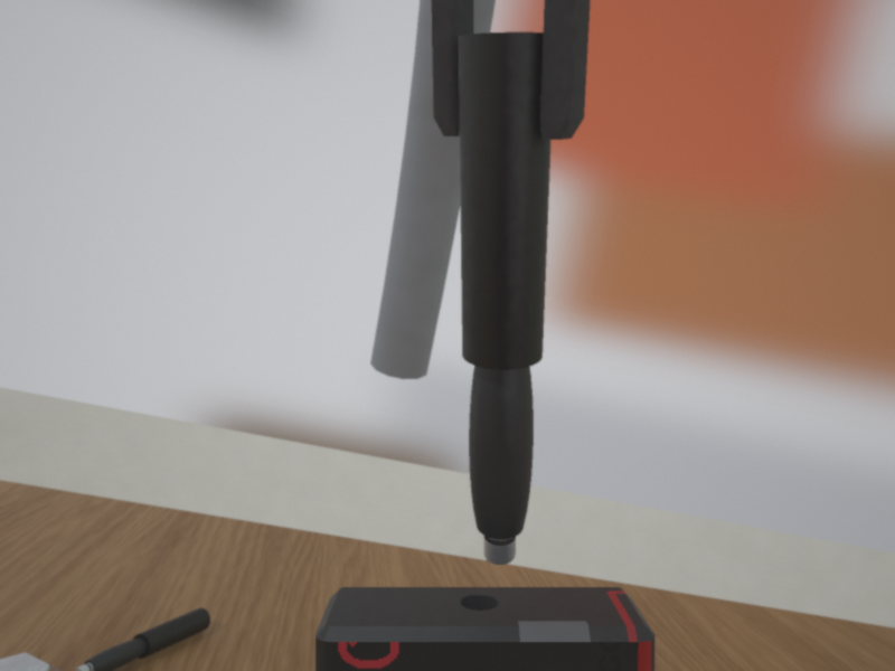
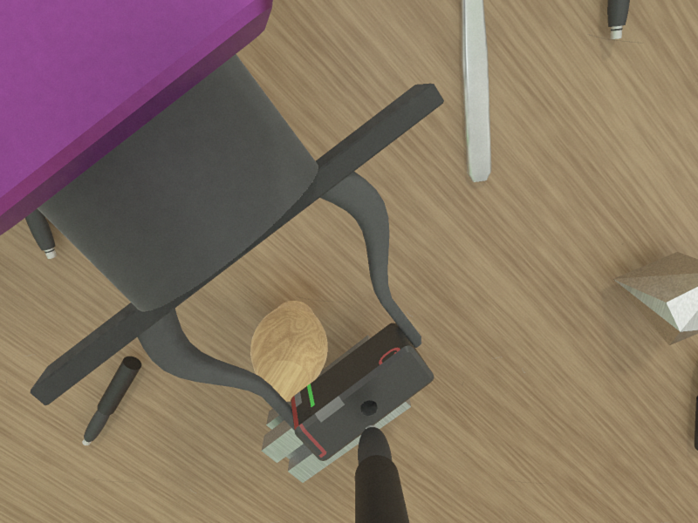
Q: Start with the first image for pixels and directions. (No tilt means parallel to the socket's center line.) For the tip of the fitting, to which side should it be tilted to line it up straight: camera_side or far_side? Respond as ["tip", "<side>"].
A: ["tip", "camera_side"]

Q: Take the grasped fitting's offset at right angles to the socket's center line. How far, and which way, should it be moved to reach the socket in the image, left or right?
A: 2.6 mm left

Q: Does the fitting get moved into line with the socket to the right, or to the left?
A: left

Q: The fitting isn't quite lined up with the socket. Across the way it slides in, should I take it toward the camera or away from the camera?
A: toward

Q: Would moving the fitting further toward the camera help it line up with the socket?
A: Yes
